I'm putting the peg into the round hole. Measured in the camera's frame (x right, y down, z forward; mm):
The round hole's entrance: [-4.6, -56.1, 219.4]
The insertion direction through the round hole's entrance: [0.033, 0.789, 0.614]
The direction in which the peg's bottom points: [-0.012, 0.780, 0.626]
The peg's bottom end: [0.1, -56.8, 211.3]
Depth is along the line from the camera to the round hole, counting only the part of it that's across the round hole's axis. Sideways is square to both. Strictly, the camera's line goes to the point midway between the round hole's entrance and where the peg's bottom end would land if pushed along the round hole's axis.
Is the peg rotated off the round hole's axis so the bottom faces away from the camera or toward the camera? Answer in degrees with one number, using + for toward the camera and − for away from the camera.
-1
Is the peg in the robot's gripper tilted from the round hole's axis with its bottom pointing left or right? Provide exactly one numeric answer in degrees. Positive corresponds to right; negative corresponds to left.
-3
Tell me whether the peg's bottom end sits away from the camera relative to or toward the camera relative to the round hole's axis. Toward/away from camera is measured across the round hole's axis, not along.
toward
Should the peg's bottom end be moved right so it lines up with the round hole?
no
